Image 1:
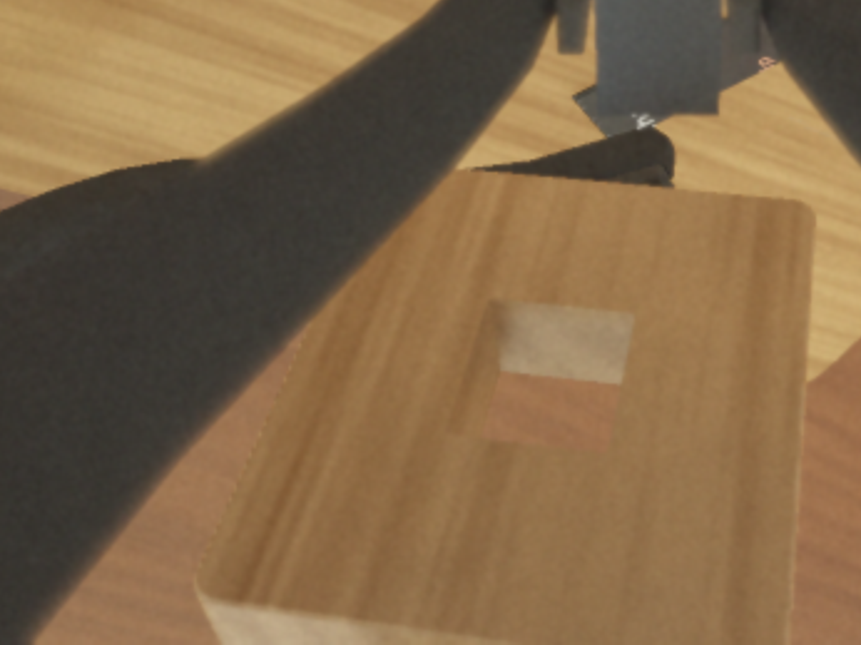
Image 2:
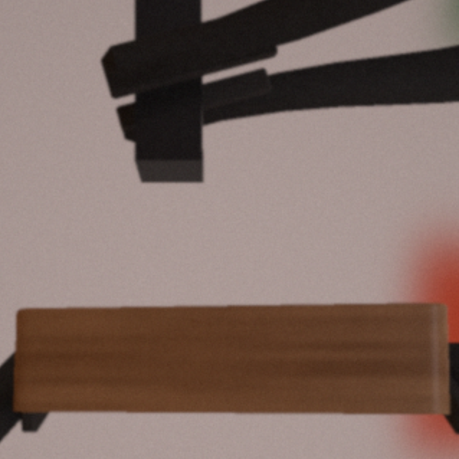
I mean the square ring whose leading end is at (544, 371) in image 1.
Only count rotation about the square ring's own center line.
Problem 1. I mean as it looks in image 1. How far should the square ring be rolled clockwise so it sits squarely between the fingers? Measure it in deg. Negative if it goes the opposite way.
-6

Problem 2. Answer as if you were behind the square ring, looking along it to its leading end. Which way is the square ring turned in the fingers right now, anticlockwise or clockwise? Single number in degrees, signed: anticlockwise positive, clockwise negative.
6

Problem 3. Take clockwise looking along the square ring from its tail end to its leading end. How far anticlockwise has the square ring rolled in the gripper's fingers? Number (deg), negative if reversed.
6

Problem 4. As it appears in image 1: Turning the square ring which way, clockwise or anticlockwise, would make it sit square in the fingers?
anticlockwise
